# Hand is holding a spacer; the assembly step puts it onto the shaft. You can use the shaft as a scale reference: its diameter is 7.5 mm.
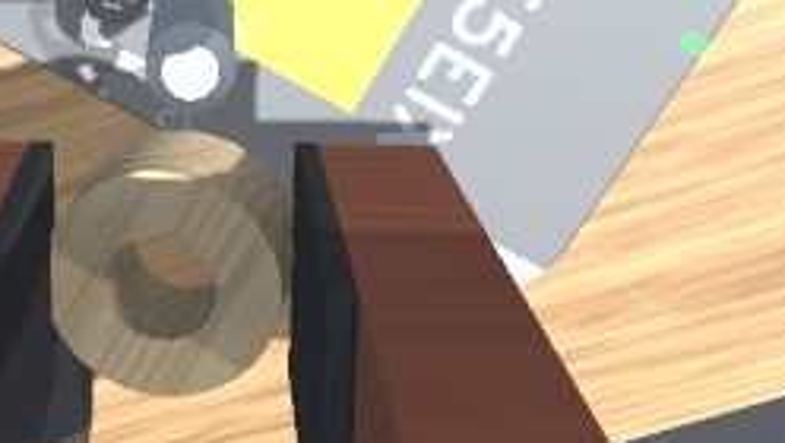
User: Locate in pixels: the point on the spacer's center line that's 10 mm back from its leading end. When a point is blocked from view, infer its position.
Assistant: [162, 284]

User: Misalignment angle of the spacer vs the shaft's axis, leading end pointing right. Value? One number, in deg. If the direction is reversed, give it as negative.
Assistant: 10

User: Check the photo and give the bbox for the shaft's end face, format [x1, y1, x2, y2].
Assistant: [162, 45, 218, 99]

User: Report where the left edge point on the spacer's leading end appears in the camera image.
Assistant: [76, 225]

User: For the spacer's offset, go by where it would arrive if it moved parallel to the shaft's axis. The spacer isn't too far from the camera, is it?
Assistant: Yes, it is.

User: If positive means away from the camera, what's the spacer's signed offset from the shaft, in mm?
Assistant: +14 mm

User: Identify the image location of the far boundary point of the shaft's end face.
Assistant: [189, 99]

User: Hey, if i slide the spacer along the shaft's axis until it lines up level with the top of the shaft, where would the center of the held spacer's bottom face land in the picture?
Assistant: [186, 230]

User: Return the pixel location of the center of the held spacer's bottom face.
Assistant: [186, 238]

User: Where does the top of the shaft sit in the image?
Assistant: [190, 72]

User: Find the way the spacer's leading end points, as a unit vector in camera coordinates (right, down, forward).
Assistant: [0.18, -0.40, 0.90]

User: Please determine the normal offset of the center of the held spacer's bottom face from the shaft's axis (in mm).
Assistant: 14
